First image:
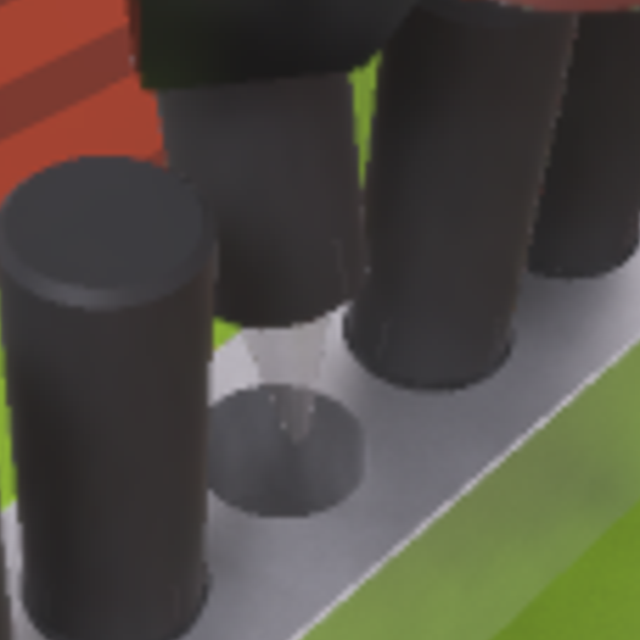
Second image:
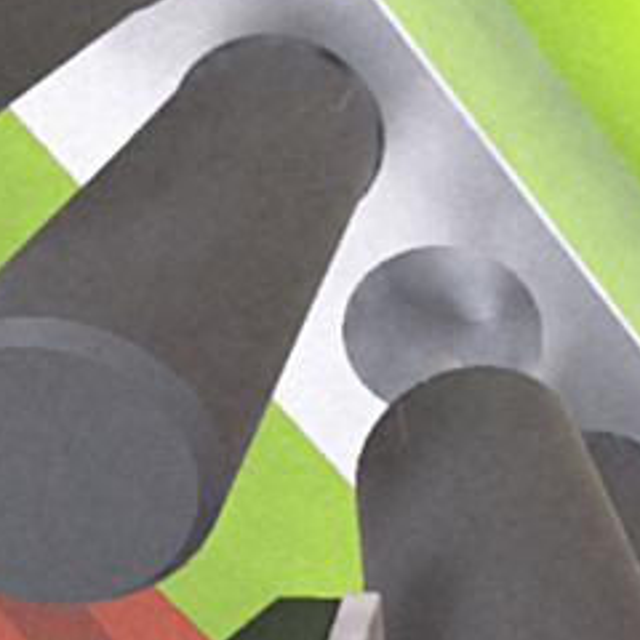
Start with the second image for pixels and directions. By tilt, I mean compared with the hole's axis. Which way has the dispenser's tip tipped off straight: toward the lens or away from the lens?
Away from the lens, by 9°.

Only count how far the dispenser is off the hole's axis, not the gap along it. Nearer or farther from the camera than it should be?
farther

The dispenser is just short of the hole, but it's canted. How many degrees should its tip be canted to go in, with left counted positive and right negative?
-12°

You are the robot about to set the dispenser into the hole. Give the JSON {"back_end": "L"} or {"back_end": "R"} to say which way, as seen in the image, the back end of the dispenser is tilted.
{"back_end": "R"}

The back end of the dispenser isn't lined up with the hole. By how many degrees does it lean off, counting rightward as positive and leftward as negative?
+12°
